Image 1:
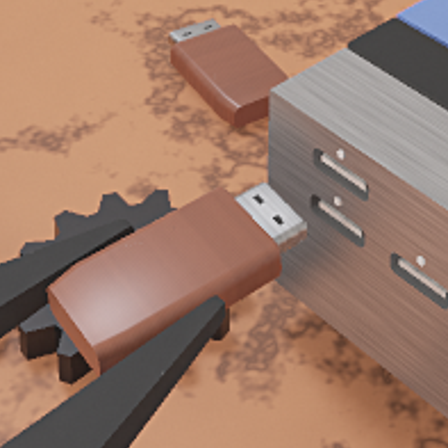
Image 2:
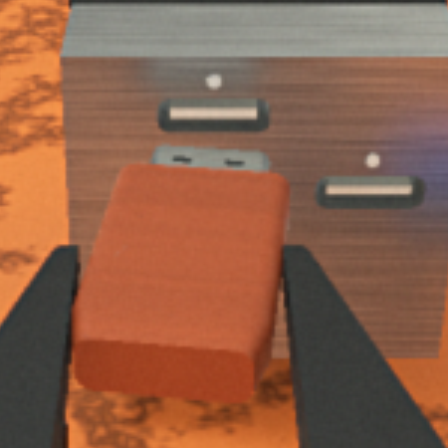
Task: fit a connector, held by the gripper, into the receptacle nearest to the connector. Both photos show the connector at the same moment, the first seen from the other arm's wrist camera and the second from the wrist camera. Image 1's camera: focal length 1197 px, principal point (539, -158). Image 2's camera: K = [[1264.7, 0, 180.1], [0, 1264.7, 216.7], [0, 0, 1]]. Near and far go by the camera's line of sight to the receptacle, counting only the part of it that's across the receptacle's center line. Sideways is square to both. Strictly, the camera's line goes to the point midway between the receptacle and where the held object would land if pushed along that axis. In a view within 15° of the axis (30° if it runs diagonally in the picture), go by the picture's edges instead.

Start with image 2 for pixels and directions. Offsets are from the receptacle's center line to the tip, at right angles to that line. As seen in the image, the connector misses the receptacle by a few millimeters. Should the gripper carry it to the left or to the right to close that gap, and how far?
To the right, 0.7 mm
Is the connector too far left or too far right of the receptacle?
left
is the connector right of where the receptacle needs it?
no
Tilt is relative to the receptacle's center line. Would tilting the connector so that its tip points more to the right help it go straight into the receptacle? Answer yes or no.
no
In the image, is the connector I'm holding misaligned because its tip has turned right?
Yes
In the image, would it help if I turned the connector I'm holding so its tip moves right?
No
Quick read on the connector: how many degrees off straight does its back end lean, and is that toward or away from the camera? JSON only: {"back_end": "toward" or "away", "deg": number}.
{"back_end": "away", "deg": 4.1}
